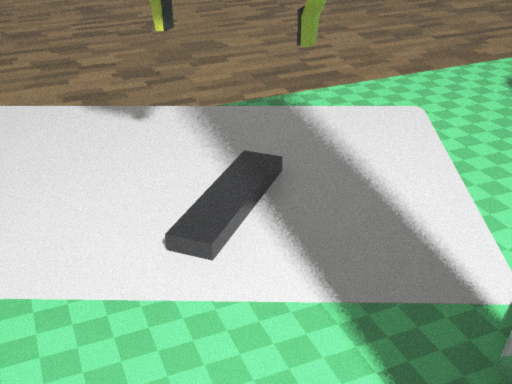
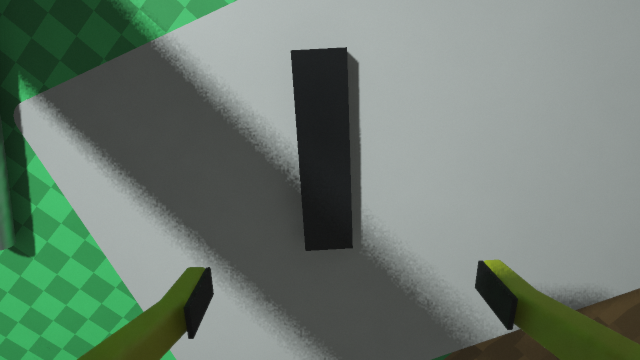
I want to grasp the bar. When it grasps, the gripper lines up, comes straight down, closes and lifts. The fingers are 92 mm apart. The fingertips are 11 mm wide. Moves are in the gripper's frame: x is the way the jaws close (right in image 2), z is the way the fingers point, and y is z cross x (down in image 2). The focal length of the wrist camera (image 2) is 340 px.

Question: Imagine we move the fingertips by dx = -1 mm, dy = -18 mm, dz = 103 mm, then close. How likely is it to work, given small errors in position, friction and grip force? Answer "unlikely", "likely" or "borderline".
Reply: borderline

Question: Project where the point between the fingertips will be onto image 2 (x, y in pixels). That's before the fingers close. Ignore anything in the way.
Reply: (328, 158)

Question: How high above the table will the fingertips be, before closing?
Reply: 12 mm

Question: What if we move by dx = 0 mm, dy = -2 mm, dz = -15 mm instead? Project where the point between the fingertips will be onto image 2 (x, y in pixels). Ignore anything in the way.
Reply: (349, 299)

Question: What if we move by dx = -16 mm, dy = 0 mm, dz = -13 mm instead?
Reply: (297, 302)
